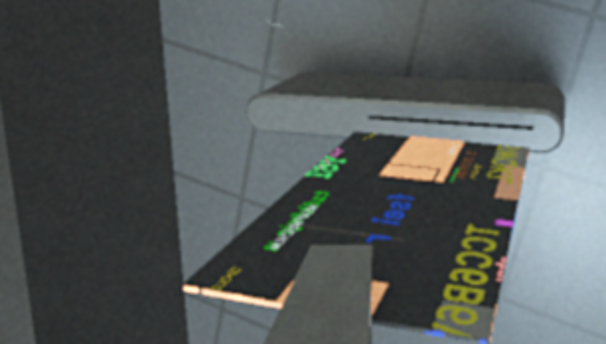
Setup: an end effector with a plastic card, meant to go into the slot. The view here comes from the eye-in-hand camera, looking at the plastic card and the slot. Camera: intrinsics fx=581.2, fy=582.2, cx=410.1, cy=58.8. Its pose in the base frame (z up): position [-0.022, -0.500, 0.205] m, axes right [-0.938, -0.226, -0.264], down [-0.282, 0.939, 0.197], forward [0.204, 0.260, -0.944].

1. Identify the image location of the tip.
(438, 140)
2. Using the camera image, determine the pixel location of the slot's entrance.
(447, 122)
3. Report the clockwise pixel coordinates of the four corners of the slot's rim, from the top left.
(370, 115), (530, 125), (530, 130), (370, 119)
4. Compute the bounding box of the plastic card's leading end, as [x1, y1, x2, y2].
[359, 131, 524, 149]
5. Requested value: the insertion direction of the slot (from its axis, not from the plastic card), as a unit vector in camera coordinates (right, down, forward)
[0.26, -0.20, 0.94]
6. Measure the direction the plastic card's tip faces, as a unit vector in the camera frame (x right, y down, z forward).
[0.26, -0.20, 0.94]
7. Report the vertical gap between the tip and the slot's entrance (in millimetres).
13.1
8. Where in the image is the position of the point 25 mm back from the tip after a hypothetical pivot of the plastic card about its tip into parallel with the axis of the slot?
(417, 171)
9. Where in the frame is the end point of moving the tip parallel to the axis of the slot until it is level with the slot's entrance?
(447, 126)
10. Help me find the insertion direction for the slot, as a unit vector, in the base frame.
[0.00, 0.00, -1.00]
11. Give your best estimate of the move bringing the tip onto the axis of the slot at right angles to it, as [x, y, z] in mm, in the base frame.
[0.4, -1.4, 0.0]
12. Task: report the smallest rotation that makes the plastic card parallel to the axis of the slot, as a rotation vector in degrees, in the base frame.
[0, 0, 0]
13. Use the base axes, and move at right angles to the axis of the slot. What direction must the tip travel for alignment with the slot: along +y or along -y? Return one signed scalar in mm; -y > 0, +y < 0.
1.4
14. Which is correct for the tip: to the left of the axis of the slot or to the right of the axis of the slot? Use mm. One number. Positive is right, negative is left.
0.1
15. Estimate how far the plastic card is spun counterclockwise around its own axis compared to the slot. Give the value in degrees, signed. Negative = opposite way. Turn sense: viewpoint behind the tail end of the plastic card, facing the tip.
-1.0
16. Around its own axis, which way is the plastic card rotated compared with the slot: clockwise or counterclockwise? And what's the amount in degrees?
1.0° clockwise
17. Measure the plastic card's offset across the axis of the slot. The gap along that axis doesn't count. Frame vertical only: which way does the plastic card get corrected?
Toward the top
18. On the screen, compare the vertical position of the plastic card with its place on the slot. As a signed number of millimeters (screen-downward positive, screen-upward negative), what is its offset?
+1.4 mm
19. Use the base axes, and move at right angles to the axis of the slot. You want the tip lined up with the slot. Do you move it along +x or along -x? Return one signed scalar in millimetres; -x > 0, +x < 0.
-0.4
